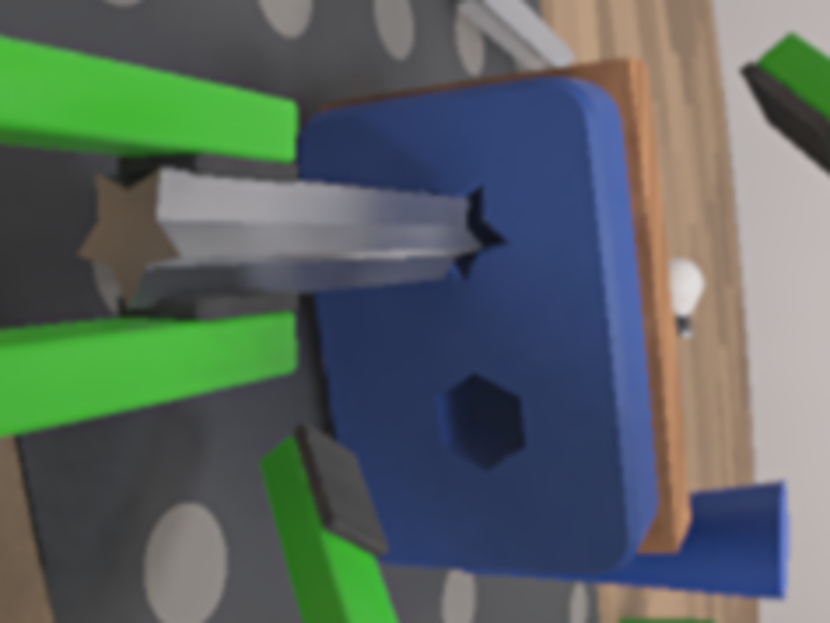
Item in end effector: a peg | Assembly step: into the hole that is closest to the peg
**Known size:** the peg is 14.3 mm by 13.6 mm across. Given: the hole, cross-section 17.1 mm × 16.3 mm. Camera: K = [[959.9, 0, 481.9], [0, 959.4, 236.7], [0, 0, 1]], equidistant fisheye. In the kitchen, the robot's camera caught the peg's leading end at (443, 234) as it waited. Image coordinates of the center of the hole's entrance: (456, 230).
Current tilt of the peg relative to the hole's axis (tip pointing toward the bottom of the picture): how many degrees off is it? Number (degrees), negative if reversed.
6.3
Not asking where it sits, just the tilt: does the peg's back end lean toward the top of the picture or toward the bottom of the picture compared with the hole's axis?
up
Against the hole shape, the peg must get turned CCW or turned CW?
CCW
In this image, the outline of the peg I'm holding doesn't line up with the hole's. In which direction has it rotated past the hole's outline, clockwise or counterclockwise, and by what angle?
Clockwise, 4.8°.
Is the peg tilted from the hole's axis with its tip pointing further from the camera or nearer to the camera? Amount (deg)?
1.9° further
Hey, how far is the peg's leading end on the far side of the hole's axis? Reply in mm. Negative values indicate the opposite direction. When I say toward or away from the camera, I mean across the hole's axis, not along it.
1.0
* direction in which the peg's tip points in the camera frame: [0.35, 0.00, 0.94]
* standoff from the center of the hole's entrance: 3.7 mm
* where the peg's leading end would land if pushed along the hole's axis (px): (452, 232)
